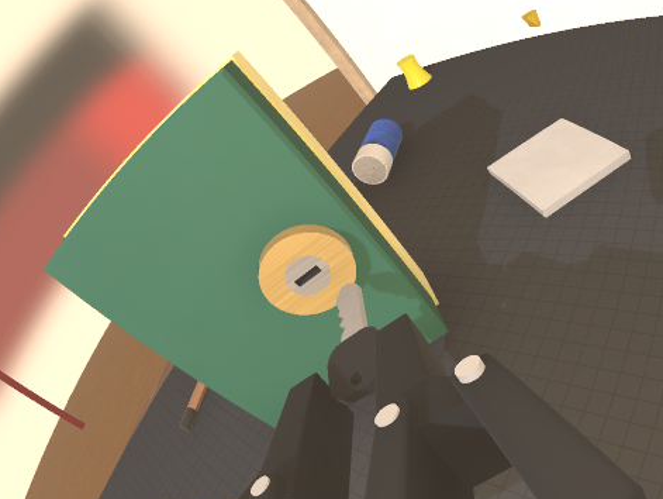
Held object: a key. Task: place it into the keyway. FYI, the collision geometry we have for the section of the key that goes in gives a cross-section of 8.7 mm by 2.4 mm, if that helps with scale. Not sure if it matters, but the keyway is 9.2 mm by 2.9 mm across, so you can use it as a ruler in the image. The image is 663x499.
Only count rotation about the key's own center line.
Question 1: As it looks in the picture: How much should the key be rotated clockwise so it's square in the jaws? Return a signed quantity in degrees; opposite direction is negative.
6
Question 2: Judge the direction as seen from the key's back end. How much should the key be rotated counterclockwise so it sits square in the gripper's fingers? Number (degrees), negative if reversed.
-6
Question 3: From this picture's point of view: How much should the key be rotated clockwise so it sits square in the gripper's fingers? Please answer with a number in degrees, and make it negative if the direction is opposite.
6
